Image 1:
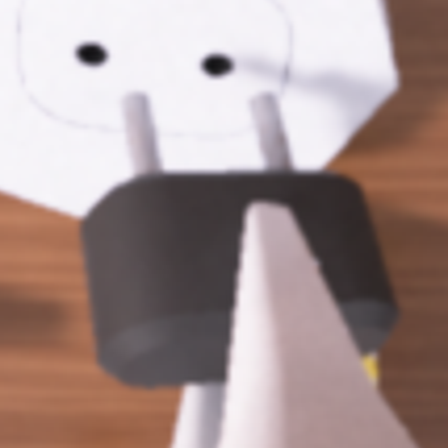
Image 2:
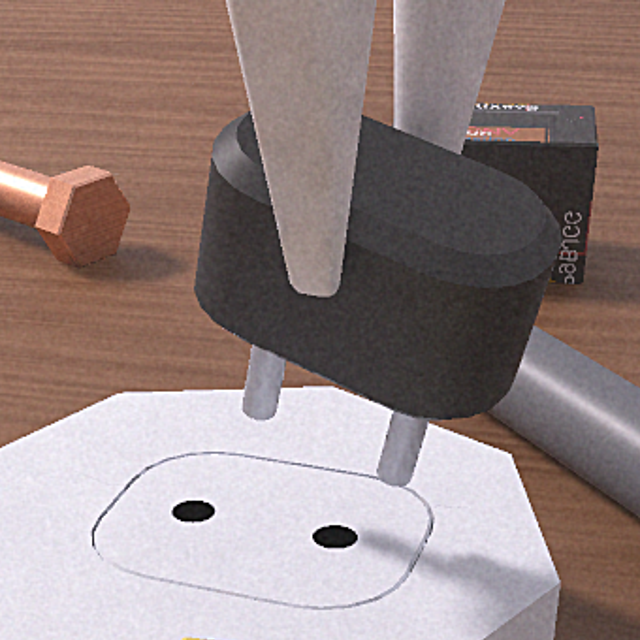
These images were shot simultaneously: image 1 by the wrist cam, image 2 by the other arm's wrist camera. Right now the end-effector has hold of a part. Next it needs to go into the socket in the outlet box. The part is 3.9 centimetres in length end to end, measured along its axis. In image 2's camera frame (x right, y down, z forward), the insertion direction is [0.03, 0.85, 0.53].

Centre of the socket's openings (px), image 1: (154, 60)
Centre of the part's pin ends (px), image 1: (199, 96)
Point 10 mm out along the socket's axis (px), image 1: (150, 106)
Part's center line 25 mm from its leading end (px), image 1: (233, 254)
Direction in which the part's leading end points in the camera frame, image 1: [-0.18, -0.83, 0.53]
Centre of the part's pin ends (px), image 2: (325, 443)
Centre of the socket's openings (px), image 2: (263, 523)
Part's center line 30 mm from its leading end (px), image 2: (372, 244)
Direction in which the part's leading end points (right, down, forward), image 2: [-0.10, 0.67, 0.73]
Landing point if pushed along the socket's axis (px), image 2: (323, 519)
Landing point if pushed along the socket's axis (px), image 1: (201, 46)

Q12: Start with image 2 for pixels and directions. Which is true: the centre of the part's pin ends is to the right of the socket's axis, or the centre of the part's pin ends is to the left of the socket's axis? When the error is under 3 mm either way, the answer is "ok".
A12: Right

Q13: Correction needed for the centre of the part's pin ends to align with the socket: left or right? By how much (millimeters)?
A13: Left, 8 mm

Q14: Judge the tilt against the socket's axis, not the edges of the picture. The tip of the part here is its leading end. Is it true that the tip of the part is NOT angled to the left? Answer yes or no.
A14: no

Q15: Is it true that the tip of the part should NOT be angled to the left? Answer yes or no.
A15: yes

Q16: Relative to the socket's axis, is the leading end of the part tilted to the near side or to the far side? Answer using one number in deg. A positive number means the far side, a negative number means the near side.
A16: 15

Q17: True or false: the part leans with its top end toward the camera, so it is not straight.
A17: True

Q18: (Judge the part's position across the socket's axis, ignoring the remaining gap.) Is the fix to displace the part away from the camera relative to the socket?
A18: No

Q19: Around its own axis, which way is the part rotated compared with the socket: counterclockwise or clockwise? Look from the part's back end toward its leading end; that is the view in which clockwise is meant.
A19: Clockwise

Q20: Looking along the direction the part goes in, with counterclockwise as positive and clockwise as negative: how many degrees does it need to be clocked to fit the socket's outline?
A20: 9°
